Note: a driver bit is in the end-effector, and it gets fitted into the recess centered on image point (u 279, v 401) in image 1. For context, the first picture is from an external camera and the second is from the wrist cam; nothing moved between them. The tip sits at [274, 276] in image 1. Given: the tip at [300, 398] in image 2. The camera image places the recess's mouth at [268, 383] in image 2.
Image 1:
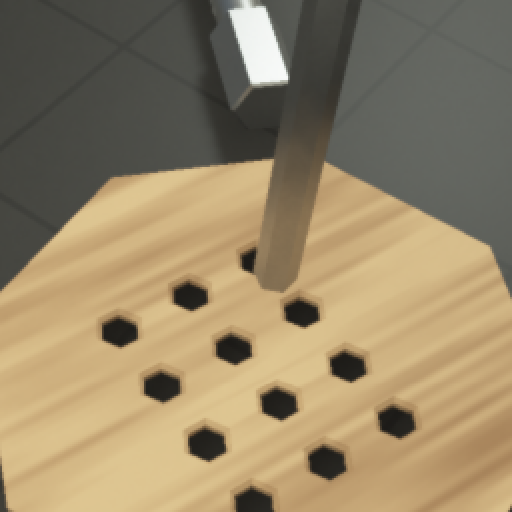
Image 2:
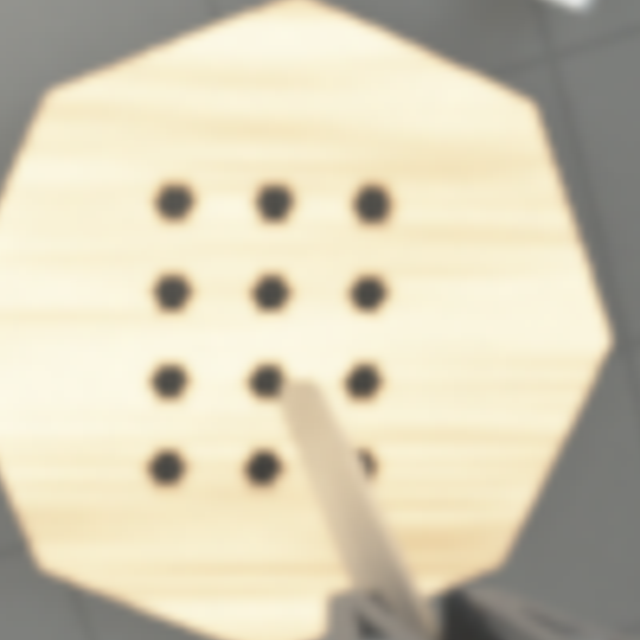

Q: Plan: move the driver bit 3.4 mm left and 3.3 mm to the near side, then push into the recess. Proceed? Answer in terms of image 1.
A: Not yet. That move goes the wrong way. Swing the driver bit's tail end 3° to the far side, pivoting on its tip. Twist it 16° clockwise, as seen from its tail end. Shift the driver bit 3.4 mm right and 3.3 mm to the near side. Then guide it straight in.
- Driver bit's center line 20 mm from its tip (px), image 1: [294, 183]
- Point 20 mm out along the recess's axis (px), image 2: [294, 427]
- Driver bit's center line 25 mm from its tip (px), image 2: [336, 477]
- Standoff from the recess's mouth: 24.3 mm
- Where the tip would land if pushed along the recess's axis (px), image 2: [268, 347]
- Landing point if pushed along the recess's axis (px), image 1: [259, 378]
